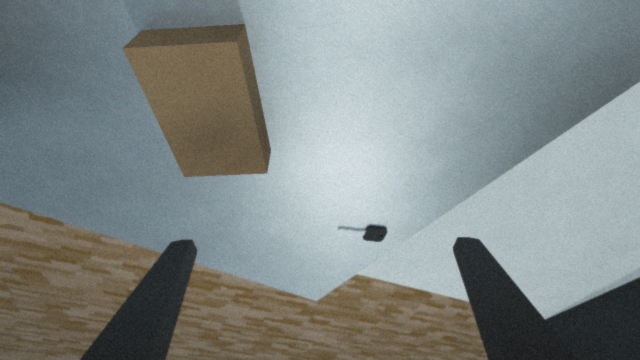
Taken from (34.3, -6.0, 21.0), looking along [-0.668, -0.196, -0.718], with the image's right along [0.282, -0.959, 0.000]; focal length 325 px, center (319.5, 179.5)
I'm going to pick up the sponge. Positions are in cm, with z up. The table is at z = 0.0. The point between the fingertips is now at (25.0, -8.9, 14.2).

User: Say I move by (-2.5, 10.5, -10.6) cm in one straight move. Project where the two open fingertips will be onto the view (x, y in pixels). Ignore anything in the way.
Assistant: (57, 87) and (216, 84)

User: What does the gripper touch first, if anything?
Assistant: Nothing

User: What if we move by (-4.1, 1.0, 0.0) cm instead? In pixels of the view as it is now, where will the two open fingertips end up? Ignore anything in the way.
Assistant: (169, 293) and (382, 291)

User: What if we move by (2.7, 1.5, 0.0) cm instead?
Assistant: (143, 185) and (460, 182)

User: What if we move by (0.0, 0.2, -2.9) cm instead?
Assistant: (209, 185) and (429, 183)

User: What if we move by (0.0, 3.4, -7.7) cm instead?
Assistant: (168, 106) and (350, 103)

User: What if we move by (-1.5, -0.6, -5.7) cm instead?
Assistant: (236, 170) and (415, 168)

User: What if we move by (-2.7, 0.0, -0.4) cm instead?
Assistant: (196, 270) and (416, 269)
